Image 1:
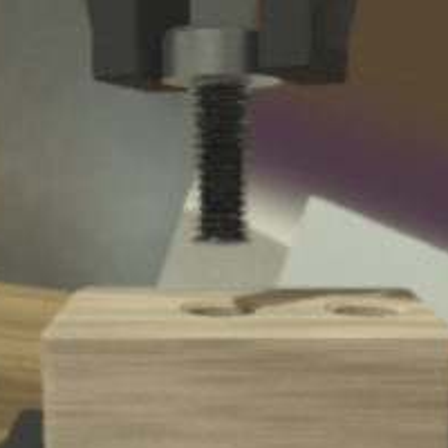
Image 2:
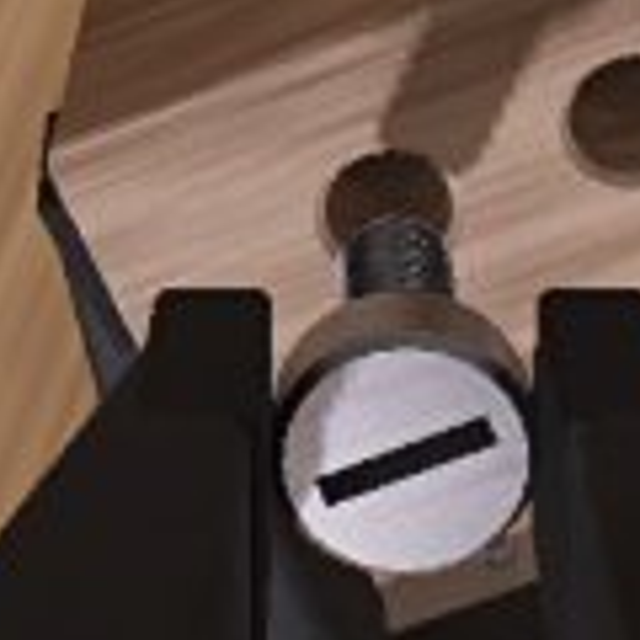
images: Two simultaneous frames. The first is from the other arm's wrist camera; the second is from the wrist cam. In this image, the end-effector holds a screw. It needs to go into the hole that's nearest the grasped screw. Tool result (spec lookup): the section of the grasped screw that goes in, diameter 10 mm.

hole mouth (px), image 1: (221, 307)
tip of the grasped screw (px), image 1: (221, 243)
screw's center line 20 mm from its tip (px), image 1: (221, 116)
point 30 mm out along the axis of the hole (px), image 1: (221, 119)
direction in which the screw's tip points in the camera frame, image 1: [0.00, 1.00, 0.09]
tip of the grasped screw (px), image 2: (395, 267)
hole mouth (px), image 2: (389, 214)
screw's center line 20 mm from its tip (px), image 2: (401, 376)
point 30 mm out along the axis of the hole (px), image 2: (409, 393)
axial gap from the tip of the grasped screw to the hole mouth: 10 mm
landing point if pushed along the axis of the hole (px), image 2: (389, 212)
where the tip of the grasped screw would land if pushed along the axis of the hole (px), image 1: (221, 307)
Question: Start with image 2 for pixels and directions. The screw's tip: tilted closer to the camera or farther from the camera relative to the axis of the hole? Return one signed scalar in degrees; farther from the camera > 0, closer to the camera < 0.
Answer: +4
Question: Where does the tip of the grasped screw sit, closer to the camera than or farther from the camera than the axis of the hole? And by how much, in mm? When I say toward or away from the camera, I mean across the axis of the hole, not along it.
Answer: 0 mm
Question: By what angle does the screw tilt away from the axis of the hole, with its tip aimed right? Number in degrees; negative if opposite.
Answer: +1
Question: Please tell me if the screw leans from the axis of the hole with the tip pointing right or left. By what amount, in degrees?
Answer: 1° right
